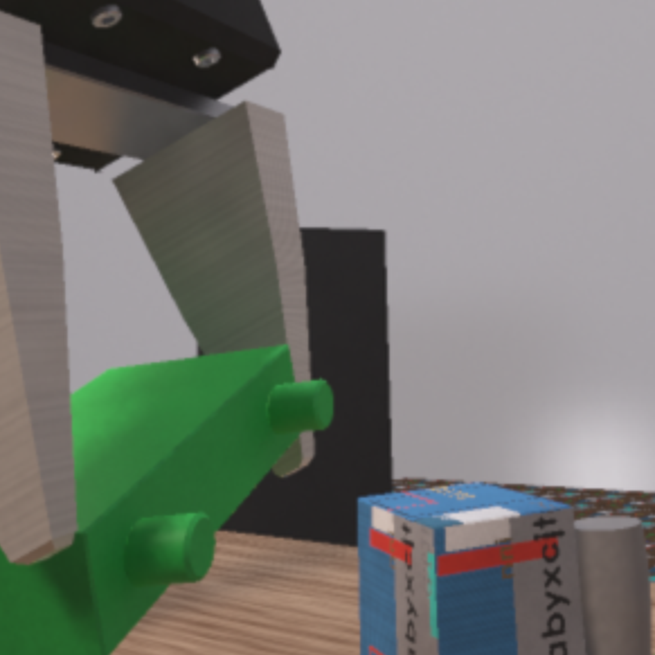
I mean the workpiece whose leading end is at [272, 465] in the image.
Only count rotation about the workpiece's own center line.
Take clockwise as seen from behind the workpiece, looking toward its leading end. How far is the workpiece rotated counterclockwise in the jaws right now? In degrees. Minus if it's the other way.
-18
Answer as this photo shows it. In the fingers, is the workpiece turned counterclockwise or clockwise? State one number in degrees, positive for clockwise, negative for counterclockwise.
-18
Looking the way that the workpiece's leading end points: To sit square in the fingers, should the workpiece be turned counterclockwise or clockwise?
Counterclockwise
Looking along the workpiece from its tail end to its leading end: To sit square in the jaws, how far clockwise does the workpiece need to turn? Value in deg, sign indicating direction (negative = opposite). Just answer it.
-18
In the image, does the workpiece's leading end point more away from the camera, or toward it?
Toward
